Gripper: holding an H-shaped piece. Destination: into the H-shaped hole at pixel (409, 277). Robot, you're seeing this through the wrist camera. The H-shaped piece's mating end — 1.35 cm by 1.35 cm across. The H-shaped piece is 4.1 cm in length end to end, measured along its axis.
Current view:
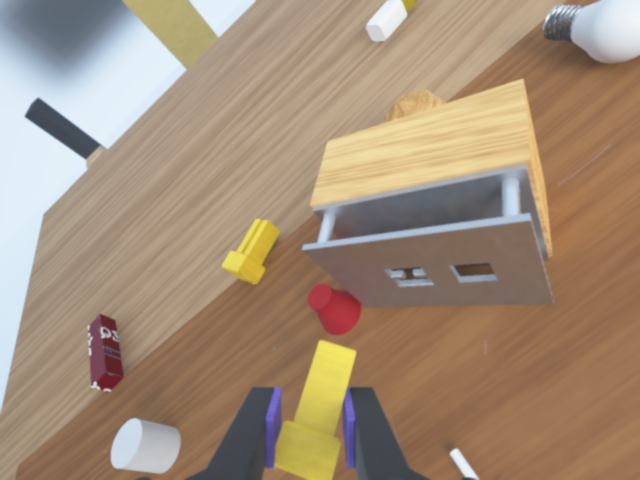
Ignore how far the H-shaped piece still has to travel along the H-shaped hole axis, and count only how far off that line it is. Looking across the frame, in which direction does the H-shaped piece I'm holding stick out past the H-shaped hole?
To the left.
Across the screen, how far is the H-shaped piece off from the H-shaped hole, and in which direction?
22.9 mm to the left
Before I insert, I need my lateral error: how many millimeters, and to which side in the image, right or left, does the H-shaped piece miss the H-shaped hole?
22.9 mm, left
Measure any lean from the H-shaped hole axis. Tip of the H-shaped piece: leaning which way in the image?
Right
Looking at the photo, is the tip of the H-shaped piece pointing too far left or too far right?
It's pointing too far right.
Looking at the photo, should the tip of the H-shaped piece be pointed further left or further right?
It should be pointed further left.
